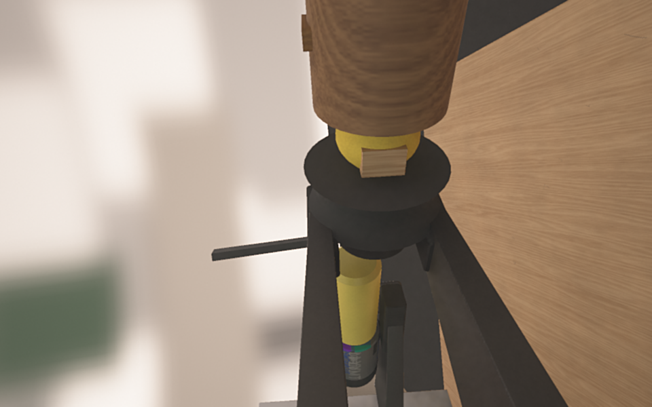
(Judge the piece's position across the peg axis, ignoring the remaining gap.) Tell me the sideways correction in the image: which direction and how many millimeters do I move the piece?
Left, 6.3 mm

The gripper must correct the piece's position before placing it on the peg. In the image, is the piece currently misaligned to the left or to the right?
To the right

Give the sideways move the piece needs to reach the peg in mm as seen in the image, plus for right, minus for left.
-6.3 mm

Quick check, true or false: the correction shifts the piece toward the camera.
True
